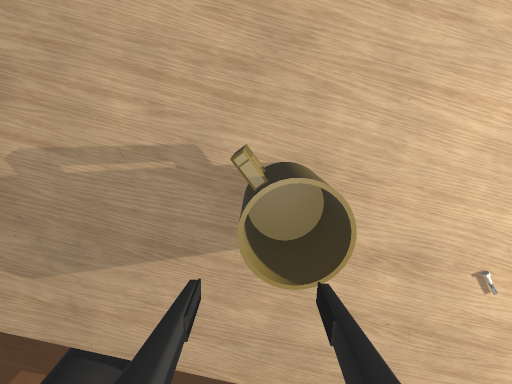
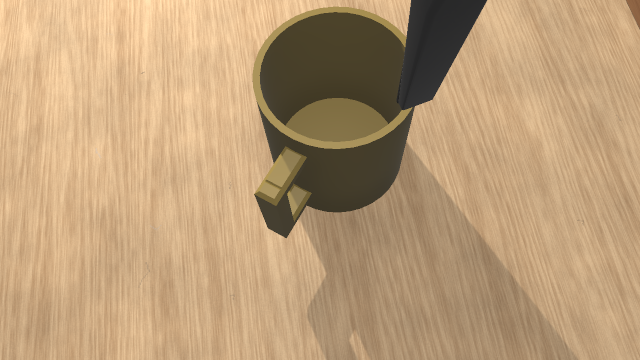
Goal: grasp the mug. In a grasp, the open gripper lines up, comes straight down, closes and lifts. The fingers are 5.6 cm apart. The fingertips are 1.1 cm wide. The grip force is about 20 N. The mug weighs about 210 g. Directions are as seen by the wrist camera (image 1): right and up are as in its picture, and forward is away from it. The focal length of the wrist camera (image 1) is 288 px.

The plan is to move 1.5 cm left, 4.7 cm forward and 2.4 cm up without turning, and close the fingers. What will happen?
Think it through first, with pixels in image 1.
Open fingertips: (192, 227) and (278, 229)
Their height above the table: 9.0 cm
Way in: clear.
Between the pads: nothing. They close 0.5 cm short of it.
Answer: The fingers miss it, and close on air.
